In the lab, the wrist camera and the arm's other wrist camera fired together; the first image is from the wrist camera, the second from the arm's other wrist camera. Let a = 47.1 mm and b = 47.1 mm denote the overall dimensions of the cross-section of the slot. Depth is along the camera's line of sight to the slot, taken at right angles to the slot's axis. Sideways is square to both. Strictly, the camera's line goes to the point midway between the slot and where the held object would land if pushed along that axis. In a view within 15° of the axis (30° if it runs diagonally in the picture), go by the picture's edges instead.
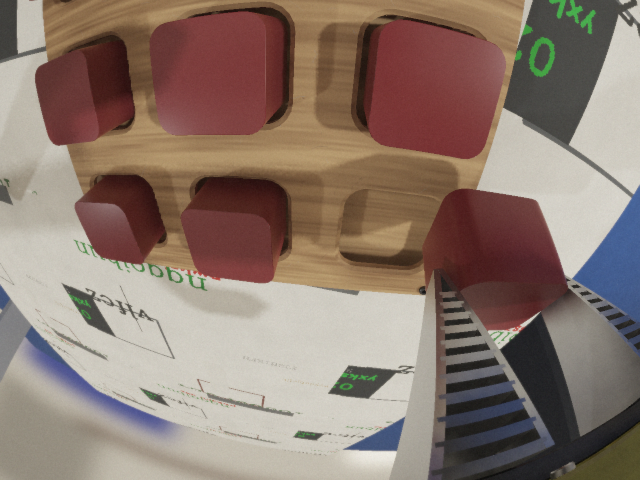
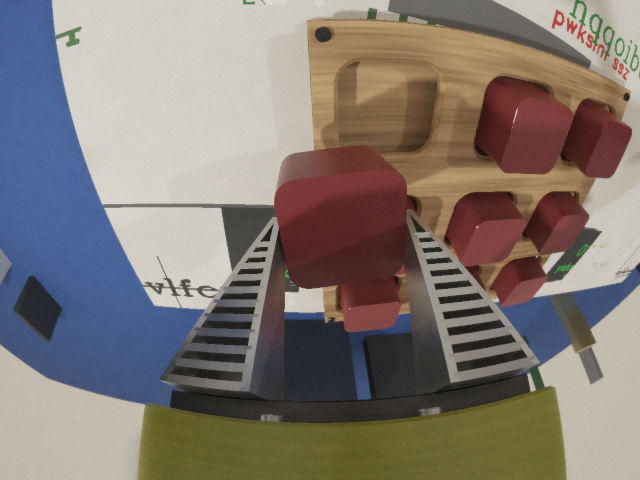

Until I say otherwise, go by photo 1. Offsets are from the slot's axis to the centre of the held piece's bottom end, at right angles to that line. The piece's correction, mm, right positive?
-38.7 mm
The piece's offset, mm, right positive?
38.7 mm
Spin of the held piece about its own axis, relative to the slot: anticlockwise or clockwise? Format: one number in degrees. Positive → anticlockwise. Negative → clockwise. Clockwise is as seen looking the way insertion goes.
3.0
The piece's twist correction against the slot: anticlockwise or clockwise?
The twist correction is clockwise.
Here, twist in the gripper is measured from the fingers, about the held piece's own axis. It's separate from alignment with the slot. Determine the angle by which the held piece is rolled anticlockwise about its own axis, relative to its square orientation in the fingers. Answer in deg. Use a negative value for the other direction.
1.2
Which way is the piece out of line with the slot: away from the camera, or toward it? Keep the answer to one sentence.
It is out of line toward the camera.
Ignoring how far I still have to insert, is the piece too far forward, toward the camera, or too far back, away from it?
It's too far forward.
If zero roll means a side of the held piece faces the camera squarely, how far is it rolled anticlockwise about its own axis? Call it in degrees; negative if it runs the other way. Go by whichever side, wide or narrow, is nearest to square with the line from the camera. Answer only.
-33.2
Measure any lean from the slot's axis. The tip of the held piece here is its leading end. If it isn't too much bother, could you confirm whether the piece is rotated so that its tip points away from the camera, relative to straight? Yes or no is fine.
No
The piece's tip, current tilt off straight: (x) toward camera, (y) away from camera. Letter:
x
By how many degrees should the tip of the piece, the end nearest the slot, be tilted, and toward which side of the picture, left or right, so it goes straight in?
8.5° to the left
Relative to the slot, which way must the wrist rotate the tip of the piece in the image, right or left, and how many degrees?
Left, 8.5 degrees
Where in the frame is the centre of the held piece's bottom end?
(479, 229)
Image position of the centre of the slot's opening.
(389, 236)
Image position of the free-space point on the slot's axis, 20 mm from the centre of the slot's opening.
(393, 266)
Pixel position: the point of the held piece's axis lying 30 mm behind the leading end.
(494, 300)
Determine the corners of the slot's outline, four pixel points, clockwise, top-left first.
(346, 188), (449, 201), (421, 274), (336, 266)
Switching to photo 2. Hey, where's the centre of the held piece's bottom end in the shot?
(333, 195)
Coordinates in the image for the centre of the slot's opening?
(390, 113)
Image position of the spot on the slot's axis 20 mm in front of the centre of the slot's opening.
(404, 131)
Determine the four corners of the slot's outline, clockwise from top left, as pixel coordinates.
(337, 62), (444, 66), (430, 156), (339, 159)
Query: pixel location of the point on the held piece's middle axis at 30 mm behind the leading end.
(343, 229)
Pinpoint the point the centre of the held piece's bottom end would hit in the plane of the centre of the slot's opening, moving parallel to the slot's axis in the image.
(328, 166)
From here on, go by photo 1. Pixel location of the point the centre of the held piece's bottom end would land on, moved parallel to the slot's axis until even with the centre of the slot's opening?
(462, 197)
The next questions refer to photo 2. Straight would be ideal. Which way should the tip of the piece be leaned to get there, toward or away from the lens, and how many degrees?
Toward the lens, 13.9°
